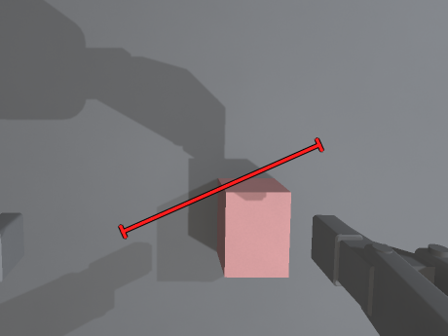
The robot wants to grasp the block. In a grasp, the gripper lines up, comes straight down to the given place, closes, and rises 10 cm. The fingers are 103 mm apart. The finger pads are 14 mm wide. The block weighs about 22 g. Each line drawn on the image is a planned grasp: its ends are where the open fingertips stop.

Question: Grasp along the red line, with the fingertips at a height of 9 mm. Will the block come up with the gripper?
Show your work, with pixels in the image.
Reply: Open fingertips: [123, 231] and [319, 144]
Way in: clear.
The fingers overlap it by 13 mm from their tips.
They meet a corner or a slope.
That's too steep for friction to hold.
Answer: No.
